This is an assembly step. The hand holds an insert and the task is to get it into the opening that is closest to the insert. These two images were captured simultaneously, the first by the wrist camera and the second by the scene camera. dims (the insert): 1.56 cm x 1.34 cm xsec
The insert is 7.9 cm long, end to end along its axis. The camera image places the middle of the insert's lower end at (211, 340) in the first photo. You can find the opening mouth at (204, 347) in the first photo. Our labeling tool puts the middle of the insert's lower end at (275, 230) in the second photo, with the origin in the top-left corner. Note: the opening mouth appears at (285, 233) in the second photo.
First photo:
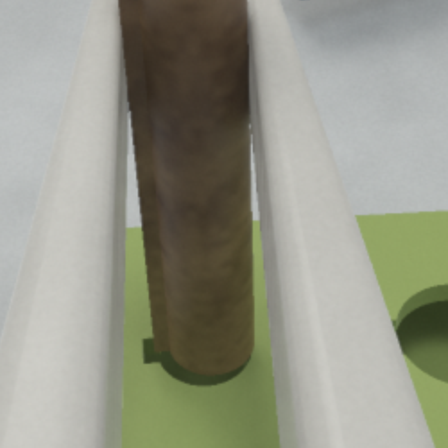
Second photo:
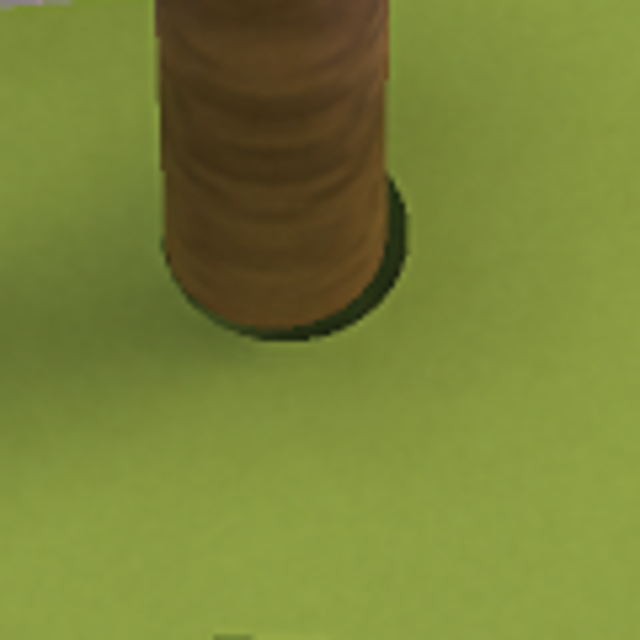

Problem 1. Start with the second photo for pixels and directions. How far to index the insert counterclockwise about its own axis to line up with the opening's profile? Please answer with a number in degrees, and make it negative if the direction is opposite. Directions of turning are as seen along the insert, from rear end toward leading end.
+1

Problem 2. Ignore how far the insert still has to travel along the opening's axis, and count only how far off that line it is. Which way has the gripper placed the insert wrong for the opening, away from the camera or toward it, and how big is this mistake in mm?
Toward the camera, 1.2 mm.

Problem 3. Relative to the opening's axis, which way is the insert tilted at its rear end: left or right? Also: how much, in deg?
0°
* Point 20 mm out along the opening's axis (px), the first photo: (201, 257)
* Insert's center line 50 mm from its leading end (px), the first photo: (197, 85)
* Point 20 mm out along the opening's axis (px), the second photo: (286, 67)
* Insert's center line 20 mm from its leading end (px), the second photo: (272, 58)
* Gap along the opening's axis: 2.4 mm
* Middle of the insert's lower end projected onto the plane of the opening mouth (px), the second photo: (275, 249)
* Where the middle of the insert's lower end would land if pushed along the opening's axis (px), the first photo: (211, 350)
